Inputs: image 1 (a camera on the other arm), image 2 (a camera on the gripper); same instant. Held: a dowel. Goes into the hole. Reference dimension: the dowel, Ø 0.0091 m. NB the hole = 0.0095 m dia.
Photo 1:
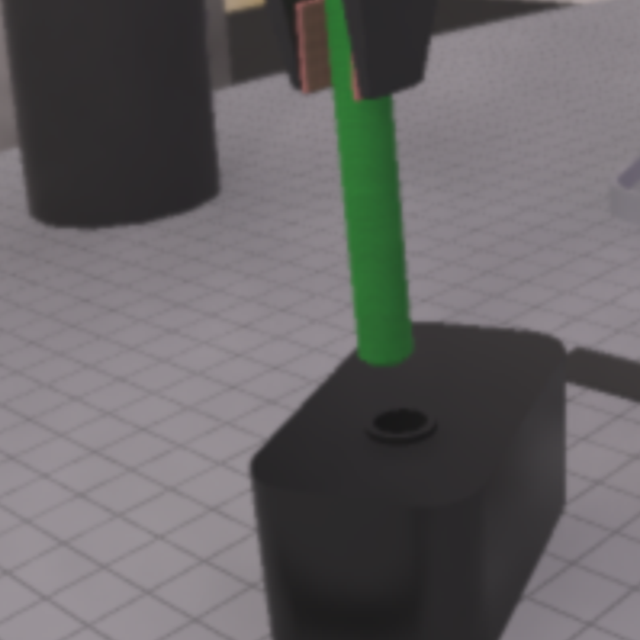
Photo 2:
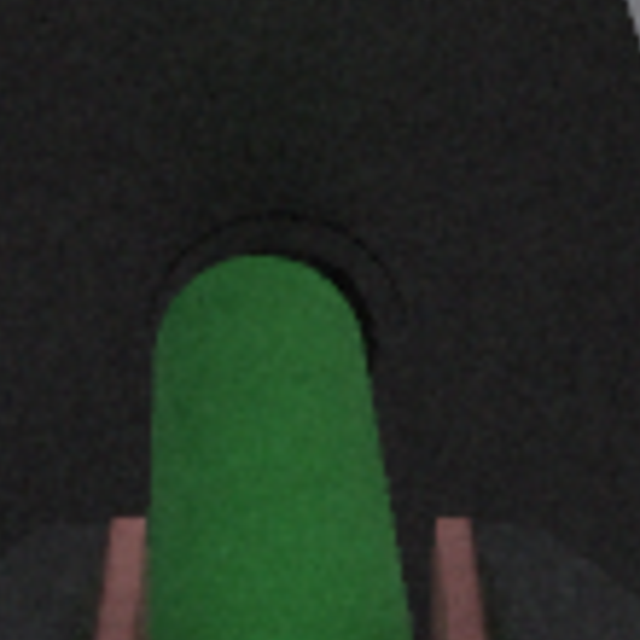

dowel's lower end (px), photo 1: (386, 359)
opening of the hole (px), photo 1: (400, 421)
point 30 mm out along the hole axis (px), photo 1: (390, 256)
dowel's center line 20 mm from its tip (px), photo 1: (376, 244)
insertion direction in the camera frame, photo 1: [0.03, 0.89, 0.46]
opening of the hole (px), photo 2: (277, 344)
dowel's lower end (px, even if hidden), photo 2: (258, 349)
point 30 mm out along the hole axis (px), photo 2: (275, 554)
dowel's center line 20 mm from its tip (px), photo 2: (268, 488)
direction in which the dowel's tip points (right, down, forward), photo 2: [-0.03, -0.13, 0.99]
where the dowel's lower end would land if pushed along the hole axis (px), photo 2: (260, 271)
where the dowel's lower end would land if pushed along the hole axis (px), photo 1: (391, 430)
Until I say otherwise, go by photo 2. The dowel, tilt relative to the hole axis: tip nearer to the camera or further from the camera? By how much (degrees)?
0.6° further
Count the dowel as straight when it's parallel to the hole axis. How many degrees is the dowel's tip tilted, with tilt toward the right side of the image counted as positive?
-1.5°
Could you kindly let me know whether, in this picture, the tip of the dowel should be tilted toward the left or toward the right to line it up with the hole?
The tip should be tilted toward the right.
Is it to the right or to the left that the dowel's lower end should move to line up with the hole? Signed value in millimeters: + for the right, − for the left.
0.9
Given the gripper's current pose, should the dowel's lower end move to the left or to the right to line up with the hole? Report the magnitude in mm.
0.9 mm right
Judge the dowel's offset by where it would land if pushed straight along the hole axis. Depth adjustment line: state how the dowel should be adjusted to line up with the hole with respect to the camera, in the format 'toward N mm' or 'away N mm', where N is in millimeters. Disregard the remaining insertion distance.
away 3.6 mm
